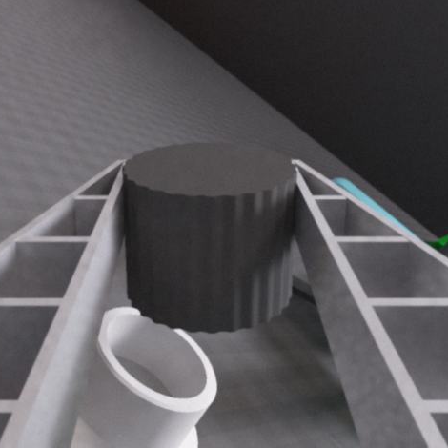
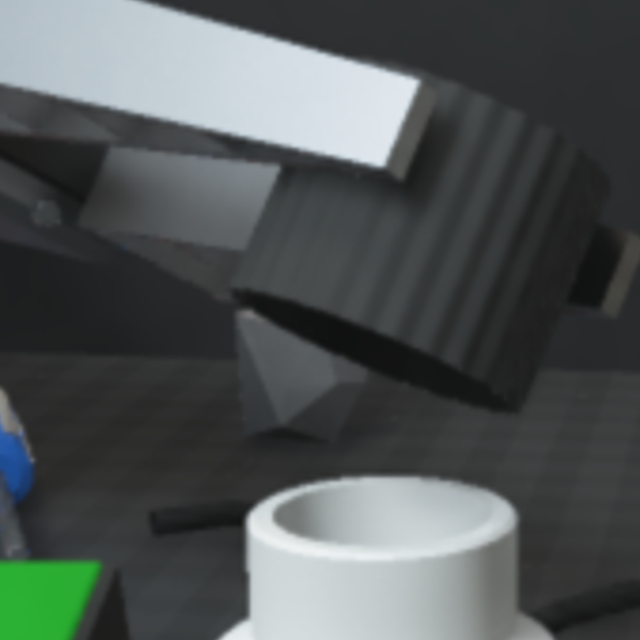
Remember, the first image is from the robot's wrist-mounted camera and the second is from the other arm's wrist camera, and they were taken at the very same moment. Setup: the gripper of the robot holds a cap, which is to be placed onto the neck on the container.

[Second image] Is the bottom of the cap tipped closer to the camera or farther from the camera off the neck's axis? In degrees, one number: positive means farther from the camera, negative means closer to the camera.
-20
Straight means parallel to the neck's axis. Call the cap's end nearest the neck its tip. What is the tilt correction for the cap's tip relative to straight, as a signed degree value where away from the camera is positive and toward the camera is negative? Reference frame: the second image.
+20°
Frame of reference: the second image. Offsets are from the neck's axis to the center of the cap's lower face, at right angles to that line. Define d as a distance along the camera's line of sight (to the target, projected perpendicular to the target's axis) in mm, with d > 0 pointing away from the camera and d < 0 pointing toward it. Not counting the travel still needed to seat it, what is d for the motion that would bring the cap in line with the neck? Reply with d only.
2.2
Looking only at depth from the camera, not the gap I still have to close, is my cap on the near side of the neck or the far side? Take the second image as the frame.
It's on the near side.
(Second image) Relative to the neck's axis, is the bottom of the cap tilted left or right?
left
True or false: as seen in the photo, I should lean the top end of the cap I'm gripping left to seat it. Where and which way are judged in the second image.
True
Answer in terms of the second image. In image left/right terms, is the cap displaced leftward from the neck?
Yes
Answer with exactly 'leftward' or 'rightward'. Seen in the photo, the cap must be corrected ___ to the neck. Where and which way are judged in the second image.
rightward
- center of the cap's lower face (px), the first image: (208, 287)
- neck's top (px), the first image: (157, 353)
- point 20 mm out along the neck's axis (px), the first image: (197, 293)
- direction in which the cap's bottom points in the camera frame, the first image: [0.00, 0.95, 0.30]
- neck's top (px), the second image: (383, 512)
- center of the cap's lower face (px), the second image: (375, 353)
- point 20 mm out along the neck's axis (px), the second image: (380, 366)
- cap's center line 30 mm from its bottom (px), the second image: (463, 143)
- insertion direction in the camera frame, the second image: [-0.02, 0.96, 0.27]
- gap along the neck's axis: 22.2 mm
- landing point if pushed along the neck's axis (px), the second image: (378, 517)
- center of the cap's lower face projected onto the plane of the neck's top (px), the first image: (164, 353)
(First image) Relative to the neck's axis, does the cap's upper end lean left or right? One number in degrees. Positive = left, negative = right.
29
